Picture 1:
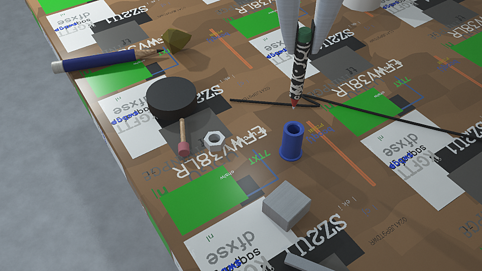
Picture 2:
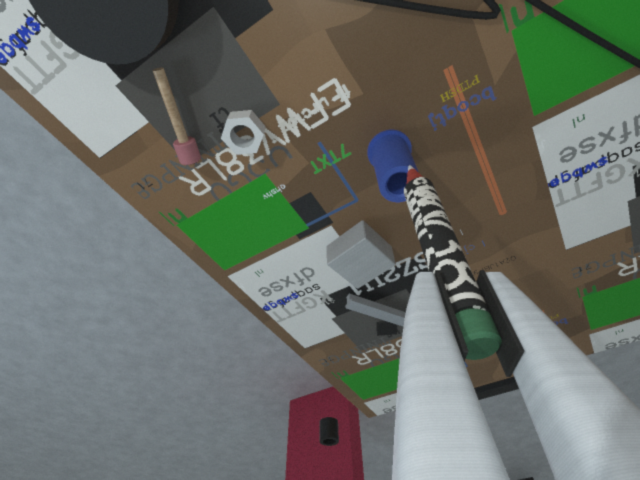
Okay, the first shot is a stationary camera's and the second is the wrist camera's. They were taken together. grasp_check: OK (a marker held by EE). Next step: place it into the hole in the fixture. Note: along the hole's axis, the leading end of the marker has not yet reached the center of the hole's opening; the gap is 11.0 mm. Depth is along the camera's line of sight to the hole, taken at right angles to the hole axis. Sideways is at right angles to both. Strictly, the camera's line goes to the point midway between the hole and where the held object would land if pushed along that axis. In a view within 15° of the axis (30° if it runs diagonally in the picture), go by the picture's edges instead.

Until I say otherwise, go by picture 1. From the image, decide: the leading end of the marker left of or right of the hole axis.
left
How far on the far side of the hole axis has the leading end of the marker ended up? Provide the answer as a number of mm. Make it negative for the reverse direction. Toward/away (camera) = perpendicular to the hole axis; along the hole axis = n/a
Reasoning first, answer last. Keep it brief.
Picture 1: leading end at (293, 108), hole at (293, 128)
Picture 2: leading end at (409, 166), hole at (400, 184)
Let g be the gap along the axis, d the offset away from picture 1's camera, and s the offset to the right in picture 1
s ≈ -3.1 mm
In picture 1 it looks 18.7 mm out along the axis: 0.68 g + 0.73 d = 18.7
In picture 2 it looks -6.1 mm out along the axis: 0.54 g - 0.69 d + 0.48 s = -6.1
Solving: g = 11.0 mm, d = 15.3 mm
=> +15.3
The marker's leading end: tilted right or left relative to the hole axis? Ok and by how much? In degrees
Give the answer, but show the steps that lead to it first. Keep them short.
Leading end at (293, 108)
50 mm back along its center line: (299, 69)
If it were straight, that would be at (298, 68)
The difference has a component of 0.6 px right
At about 1.15 px/mm, that's 0.6 / 1.15 = 0.5 mm
Its rear end leans asin(0.5 / 50) = 1° that way, so its leading end points left
=> 1° left
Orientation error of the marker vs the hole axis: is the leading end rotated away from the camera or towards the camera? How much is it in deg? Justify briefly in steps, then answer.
If it were straight, the marker would be seen about 45° from end-on
It's seen about 44° from end-on
Its rear end leans 45 - 44 = 1° towards the camera, so its leading end points away from the camera
=> 1° away
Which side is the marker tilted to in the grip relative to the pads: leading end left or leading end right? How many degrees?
1° left
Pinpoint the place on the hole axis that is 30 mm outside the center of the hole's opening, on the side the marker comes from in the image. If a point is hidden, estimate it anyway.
(297, 106)
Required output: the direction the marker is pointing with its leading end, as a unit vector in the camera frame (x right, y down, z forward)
[0.00, 0.65, 0.76]
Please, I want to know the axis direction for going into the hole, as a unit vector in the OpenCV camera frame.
[0.00, 0.66, 0.75]
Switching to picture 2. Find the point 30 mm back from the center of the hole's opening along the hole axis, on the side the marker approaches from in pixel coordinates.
(412, 222)
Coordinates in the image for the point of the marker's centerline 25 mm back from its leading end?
(422, 199)
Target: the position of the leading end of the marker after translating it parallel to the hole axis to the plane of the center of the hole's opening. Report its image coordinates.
(405, 154)
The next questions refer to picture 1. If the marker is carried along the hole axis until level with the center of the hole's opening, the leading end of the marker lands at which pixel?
(292, 116)
